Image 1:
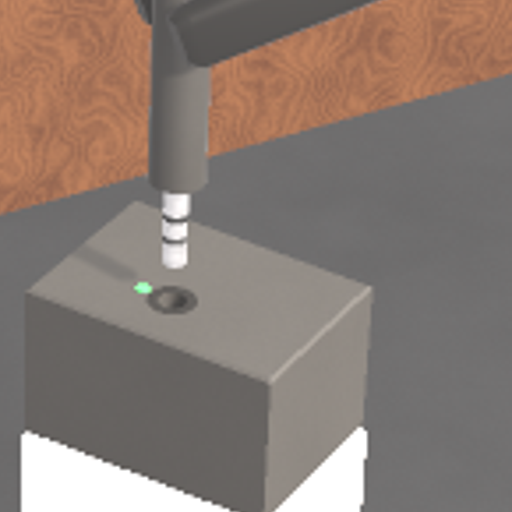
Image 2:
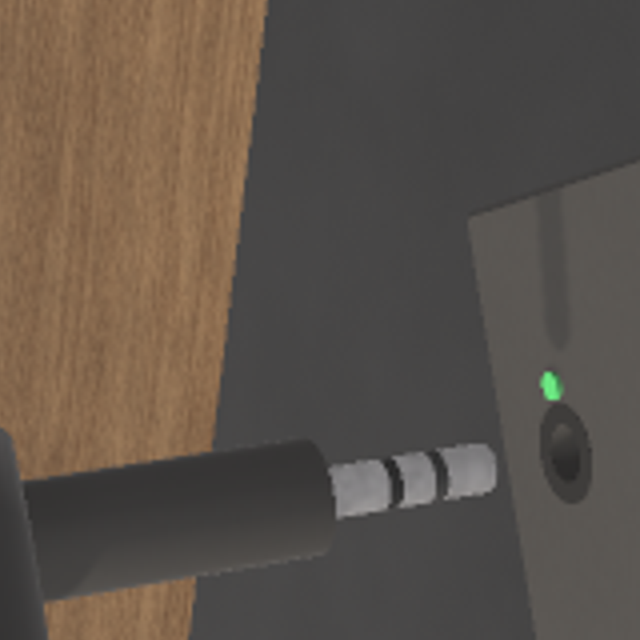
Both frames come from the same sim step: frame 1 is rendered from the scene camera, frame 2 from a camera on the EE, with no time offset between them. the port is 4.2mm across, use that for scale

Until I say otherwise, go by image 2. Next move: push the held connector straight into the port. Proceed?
Yes. It's lined up and straight, so guide it straight in.
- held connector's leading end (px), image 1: (173, 264)
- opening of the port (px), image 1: (172, 300)
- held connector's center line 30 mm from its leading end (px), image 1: (180, 77)
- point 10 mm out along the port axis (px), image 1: (174, 240)
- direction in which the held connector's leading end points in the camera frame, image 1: [-0.09, 0.74, 0.67]
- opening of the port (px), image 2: (565, 453)
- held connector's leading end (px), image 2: (490, 466)
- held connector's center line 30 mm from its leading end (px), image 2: (92, 532)
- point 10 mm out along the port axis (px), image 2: (440, 474)
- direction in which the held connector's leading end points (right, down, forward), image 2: [0.93, -0.14, 0.33]
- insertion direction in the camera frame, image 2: [0.93, -0.14, 0.34]
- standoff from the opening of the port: 6.1 mm
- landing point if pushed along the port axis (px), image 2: (566, 454)
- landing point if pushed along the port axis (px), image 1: (172, 300)
